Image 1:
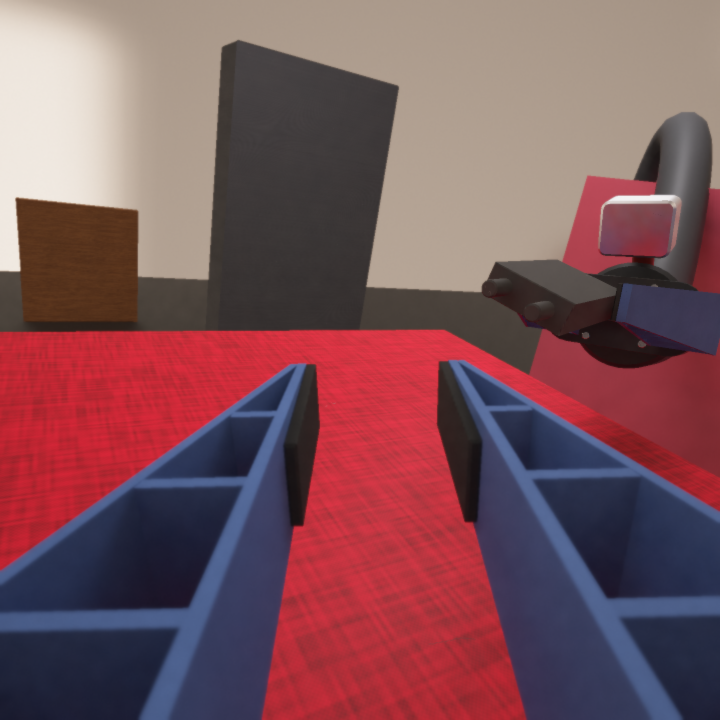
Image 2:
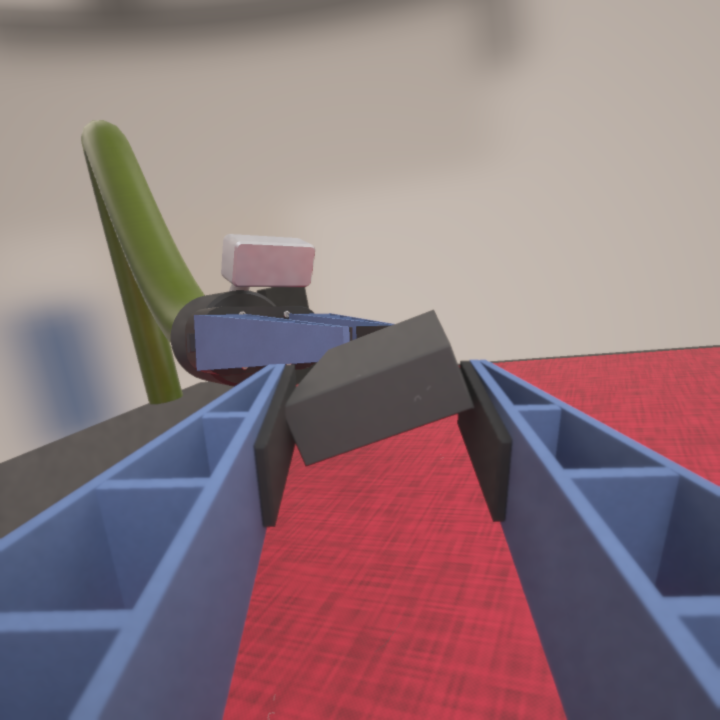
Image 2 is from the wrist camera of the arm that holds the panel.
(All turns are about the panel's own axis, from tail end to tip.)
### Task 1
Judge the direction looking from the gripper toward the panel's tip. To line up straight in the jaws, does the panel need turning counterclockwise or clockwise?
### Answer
clockwise
